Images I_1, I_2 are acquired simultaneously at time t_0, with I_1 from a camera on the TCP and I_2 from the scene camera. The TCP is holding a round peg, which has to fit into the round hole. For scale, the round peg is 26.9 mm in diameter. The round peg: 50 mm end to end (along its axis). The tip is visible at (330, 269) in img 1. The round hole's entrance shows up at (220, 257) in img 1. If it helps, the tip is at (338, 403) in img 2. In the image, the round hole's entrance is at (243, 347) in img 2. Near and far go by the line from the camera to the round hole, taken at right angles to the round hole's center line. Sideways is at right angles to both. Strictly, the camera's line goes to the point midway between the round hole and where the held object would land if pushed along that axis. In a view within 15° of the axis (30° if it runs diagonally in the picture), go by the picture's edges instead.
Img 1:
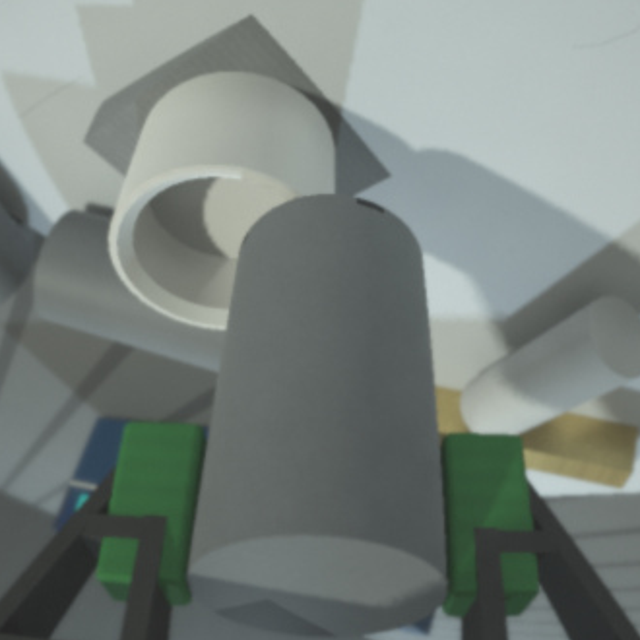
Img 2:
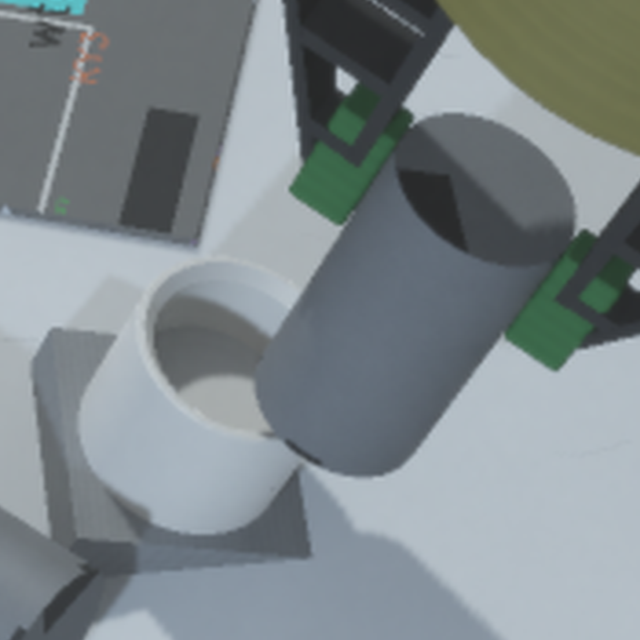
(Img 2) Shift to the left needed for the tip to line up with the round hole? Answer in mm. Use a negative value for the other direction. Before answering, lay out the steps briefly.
Tip at (338, 403), round hole at (243, 347)
Gap along the axis ≈ 2.0 mm
Pushed straight in, it lands at (333, 410)
Its miss has a component of 109.4 px to the right
Scale that way ≈ 6.75 px/mm
Offset = 109.4 / 6.75 = 16.2 mm
=> 16.2
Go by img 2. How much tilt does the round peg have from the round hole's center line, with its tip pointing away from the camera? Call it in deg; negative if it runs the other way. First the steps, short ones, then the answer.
If it were straight, the round peg would be seen about 42° from end-on
It's seen about 45° from end-on
Its rear end leans 45 - 42 = 3° further from the camera, so its tip points nearer to the camera
=> -3
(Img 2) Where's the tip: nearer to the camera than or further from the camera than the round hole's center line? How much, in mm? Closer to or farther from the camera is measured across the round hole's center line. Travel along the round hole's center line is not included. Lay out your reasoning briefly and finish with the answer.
Img 2: tip at (338, 403), round hole at (243, 347)
Img 1: tip at (330, 269), round hole at (220, 257)
Let g be the gap along the axis, d the offset away from img 2's camera, and s the offset to the right in img 2
s ≈ 16.2 mm
In img 2 it looks 0.8 mm out along the axis: 0.67 g + 0.74 d - 0.02 s = 0.8
In img 1 it looks -0.9 mm out along the axis: 0.7 g - 0.7 d - 0.15 s = -0.9
Solving: g = 1.9 mm, d = -0.2 mm
=> 0.2 mm nearer
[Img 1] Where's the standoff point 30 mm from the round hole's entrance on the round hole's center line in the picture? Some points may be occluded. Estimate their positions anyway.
(195, 428)
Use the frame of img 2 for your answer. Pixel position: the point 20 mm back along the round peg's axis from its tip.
(395, 321)
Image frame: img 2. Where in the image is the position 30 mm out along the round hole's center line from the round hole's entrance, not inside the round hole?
(323, 228)
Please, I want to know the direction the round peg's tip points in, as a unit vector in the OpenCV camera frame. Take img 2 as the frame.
[-0.31, 0.53, 0.79]
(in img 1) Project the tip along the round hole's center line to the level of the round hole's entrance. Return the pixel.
(330, 259)
